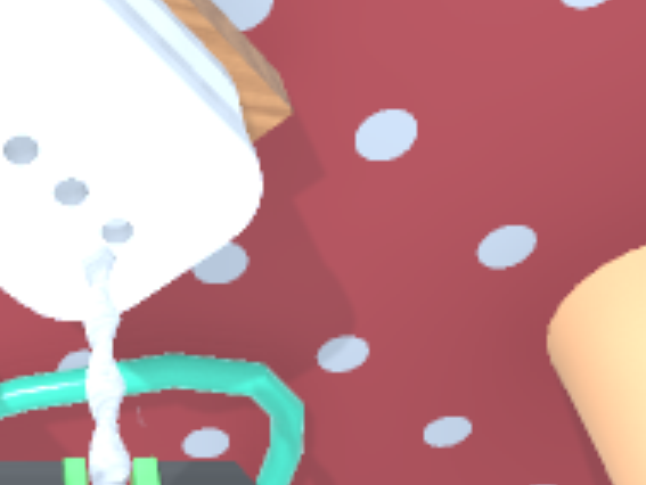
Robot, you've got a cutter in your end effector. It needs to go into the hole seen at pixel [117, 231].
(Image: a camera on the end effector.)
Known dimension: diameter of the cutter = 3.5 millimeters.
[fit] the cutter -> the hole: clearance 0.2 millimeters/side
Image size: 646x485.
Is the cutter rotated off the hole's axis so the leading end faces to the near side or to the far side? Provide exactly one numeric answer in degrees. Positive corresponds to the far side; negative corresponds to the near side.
0
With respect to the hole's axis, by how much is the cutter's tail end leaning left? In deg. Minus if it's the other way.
1
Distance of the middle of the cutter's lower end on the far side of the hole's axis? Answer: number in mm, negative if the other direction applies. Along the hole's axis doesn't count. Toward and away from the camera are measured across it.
-6.2
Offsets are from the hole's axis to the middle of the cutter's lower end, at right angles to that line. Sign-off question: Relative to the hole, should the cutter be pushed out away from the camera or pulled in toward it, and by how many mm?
Out away from the camera, 6.2 mm
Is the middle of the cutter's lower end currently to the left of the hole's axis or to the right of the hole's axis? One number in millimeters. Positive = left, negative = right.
2.2
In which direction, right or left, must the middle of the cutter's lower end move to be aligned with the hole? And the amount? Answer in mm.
right, 2.2 mm
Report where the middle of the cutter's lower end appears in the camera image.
[98, 248]
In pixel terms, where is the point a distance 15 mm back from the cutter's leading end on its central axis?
[104, 352]
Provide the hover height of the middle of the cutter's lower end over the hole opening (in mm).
10.2 mm
